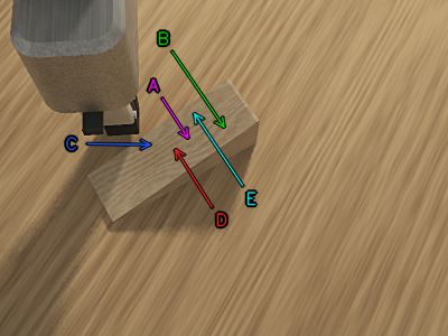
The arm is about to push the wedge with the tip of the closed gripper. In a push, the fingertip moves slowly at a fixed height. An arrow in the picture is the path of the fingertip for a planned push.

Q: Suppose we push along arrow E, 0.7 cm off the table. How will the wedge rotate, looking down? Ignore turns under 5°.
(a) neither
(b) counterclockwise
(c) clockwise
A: b
